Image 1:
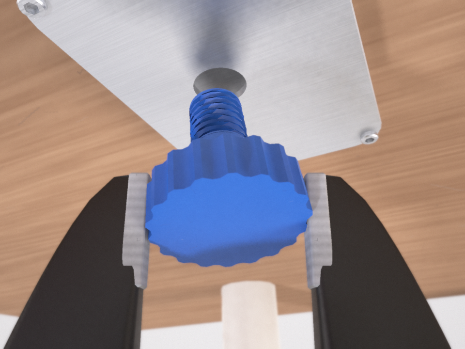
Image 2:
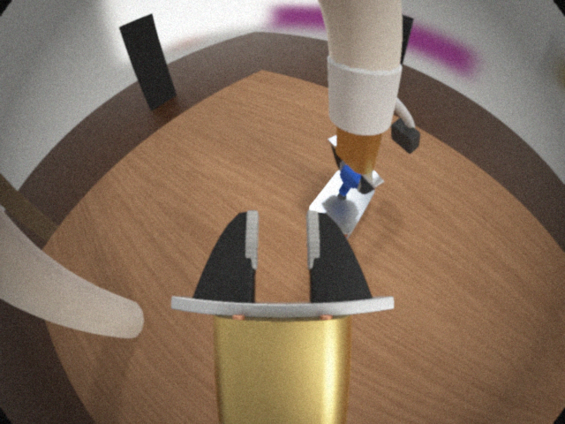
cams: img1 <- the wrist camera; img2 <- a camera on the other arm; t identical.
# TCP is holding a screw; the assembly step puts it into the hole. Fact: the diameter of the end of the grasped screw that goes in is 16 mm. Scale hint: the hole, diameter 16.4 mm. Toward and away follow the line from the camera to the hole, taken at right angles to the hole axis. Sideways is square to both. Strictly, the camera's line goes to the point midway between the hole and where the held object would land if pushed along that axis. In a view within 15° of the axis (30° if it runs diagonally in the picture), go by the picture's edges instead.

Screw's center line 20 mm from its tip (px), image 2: [347, 183]
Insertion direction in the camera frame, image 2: [0.02, 0.53, 0.85]
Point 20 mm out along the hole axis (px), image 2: [344, 188]
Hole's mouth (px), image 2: [342, 196]
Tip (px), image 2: [342, 192]
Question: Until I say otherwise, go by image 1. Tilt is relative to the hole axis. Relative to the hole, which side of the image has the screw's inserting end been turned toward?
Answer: Left
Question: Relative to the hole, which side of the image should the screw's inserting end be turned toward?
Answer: Right
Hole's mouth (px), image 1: [220, 86]
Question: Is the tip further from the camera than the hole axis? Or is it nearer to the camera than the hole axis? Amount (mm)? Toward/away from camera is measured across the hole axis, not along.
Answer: 0.1 mm further
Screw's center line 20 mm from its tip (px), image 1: [221, 157]
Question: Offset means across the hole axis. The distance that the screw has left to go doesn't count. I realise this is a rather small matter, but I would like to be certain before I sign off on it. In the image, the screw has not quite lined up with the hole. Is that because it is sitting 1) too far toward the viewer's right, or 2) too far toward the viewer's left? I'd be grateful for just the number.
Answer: 2
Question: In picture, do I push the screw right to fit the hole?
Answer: Yes
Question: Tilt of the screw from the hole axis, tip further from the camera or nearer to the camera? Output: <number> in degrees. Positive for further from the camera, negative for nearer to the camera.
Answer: 13
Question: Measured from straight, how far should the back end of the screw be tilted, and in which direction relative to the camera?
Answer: 13°, away from the camera
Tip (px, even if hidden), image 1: [215, 108]
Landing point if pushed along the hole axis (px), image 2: [341, 195]
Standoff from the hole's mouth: 8.2 mm
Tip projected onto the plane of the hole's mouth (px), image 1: [214, 86]
